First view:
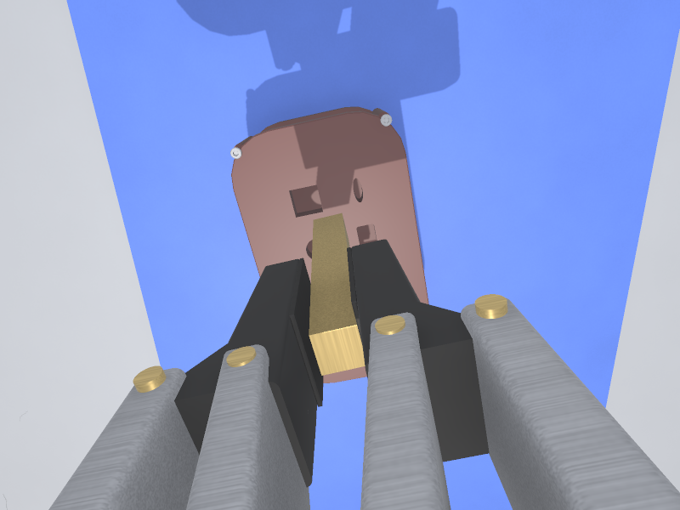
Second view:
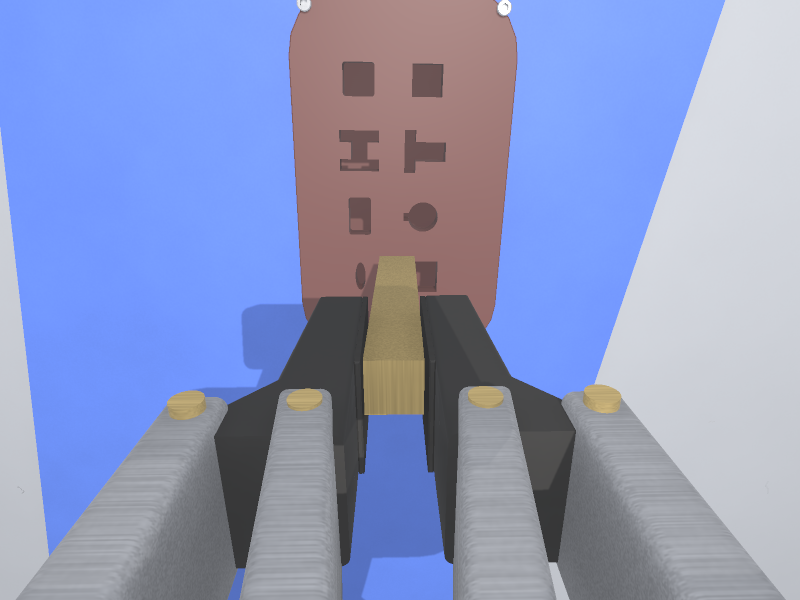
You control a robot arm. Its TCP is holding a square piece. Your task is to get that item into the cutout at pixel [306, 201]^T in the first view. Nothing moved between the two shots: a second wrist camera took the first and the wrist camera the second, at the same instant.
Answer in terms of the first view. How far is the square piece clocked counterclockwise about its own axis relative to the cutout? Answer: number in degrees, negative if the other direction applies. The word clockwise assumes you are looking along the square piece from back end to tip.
1

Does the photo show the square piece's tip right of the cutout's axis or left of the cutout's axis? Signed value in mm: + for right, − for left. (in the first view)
10.6
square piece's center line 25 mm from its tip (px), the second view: (396, 298)
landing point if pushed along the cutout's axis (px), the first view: (331, 215)
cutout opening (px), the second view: (420, 276)
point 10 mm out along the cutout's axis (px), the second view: (422, 286)
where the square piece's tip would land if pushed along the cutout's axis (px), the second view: (396, 255)
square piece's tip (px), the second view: (397, 272)
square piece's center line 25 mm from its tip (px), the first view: (333, 257)

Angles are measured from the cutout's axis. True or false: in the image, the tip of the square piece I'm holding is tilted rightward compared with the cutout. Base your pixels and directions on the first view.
False

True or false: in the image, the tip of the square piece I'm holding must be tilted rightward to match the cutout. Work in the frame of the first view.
True
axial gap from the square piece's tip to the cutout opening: 19.1 mm
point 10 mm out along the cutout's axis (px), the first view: (304, 208)
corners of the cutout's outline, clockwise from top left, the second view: (405, 261), (437, 261), (436, 292), (404, 291)

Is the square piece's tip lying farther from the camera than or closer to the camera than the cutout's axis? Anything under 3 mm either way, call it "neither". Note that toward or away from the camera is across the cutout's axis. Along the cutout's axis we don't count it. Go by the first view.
farther

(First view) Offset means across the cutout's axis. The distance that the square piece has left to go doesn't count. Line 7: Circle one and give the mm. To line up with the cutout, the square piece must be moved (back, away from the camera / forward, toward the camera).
Forward, toward the camera, 4.5 mm
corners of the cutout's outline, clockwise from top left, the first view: (288, 190), (316, 184), (323, 211), (295, 217)

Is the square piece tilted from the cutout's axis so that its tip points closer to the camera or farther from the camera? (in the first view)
closer
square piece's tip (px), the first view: (331, 229)

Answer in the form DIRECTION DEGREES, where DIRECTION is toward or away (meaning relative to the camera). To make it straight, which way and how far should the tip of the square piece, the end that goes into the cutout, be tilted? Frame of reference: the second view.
toward 2
